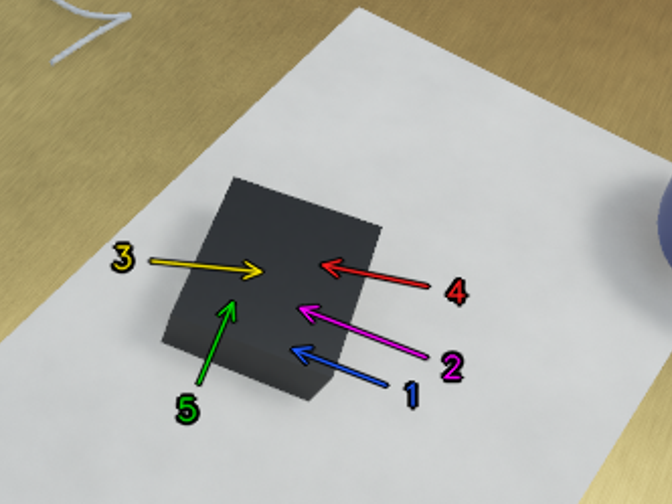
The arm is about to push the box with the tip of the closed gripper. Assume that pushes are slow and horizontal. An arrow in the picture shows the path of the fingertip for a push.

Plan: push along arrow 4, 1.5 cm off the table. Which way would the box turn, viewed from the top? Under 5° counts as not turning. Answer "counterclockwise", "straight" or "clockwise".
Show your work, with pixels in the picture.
The push goes from [427, 286] to [323, 265].
In the picture, it goes mostly left.
The center of mass is at [270, 285].
The push's line passes above the center of mass.
Pushing left, above the center of mass, turns it counterclockwise.
Answer: counterclockwise
